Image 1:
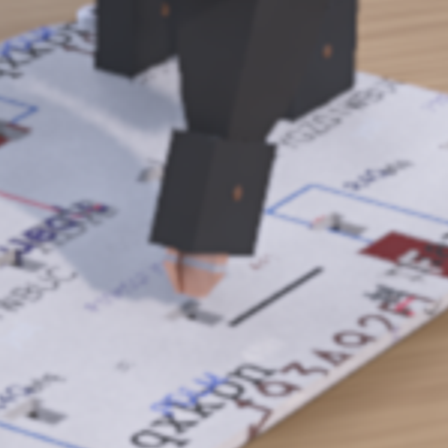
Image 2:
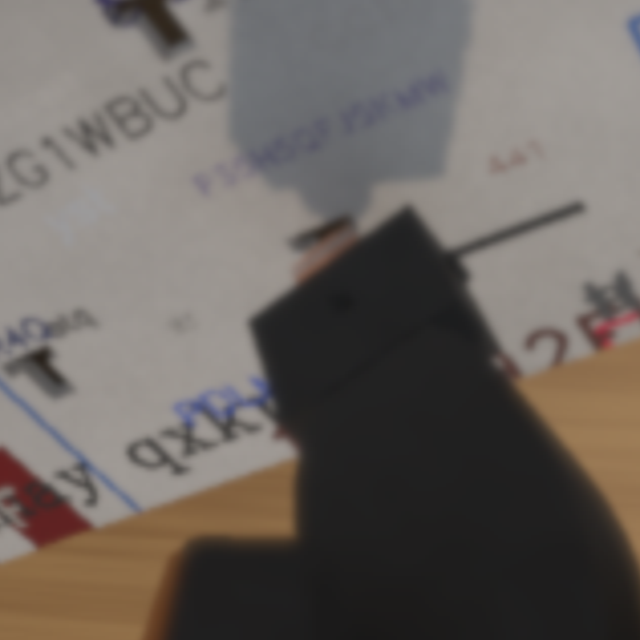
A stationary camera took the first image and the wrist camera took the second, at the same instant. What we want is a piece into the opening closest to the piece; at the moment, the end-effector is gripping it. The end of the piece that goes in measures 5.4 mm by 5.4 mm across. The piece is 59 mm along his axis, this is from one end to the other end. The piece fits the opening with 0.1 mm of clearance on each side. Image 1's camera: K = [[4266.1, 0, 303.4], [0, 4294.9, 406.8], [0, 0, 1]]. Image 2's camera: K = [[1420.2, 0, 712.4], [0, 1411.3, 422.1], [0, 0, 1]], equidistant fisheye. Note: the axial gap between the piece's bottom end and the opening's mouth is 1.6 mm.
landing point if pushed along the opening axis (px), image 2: [336, 236]
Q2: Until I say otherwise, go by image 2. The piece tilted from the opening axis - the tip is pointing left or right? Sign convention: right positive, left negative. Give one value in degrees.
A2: -16
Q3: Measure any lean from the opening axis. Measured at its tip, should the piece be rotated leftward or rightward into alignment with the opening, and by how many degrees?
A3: Rightward, 16°
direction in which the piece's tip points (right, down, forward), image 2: [-0.42, -0.59, 0.69]
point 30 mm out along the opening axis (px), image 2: [296, 591]
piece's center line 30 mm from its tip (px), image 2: [450, 518]
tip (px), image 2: [333, 251]
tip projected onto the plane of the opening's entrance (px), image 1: [191, 309]
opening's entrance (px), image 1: [197, 315]
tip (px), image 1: [191, 295]
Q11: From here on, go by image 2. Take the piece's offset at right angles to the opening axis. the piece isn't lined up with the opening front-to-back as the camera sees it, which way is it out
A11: forward, toward the camera
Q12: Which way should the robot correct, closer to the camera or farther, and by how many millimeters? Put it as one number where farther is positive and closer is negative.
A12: +1.5 mm
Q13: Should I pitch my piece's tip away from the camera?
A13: No.
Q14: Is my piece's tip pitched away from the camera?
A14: Yes.
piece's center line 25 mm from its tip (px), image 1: [241, 62]
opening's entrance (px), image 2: [335, 252]
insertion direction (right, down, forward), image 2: [-0.09, -0.76, 0.65]
